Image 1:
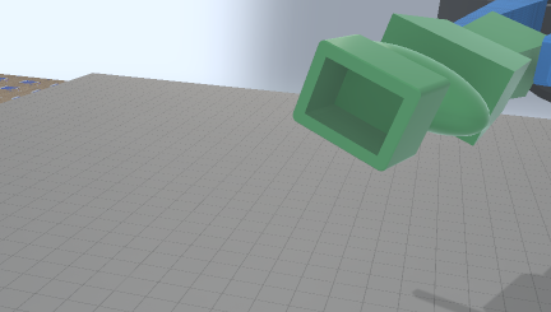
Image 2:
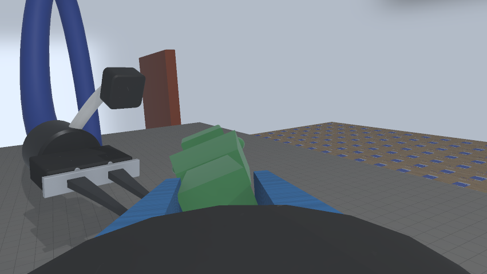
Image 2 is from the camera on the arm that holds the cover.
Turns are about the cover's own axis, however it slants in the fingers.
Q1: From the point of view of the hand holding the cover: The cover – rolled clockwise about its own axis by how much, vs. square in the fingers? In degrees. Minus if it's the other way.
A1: -17
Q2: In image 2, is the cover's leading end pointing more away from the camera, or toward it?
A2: away
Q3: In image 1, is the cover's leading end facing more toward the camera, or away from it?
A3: toward
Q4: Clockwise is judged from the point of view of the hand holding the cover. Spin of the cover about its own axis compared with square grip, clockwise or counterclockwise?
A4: counterclockwise
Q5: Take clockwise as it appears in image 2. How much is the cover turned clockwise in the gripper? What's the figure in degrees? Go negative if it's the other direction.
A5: -17
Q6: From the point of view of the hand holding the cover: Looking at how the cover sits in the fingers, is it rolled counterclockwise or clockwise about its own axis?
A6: counterclockwise
